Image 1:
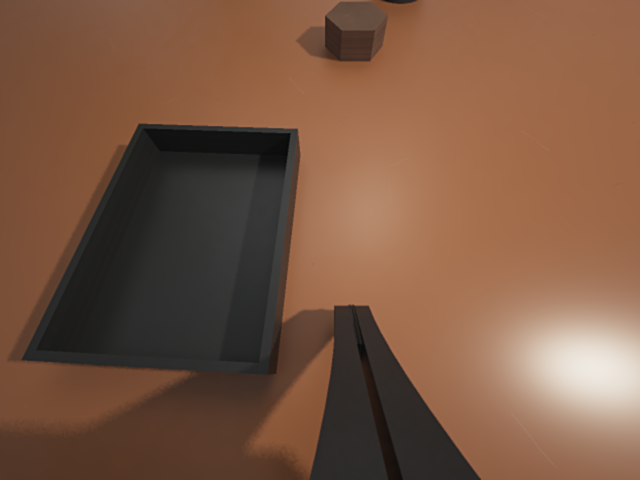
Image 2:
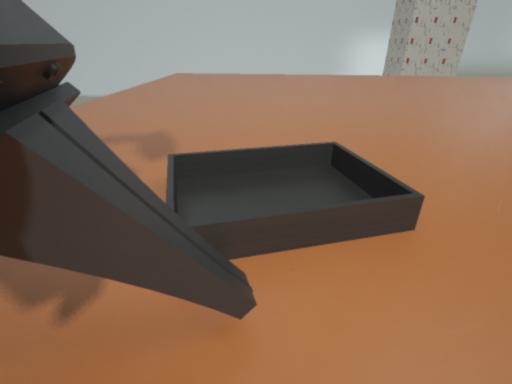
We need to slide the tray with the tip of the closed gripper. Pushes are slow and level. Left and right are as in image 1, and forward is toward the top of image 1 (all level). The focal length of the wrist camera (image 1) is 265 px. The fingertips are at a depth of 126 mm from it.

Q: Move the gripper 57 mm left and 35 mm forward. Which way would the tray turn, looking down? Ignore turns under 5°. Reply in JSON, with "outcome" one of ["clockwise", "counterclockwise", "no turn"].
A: {"outcome": "no turn"}
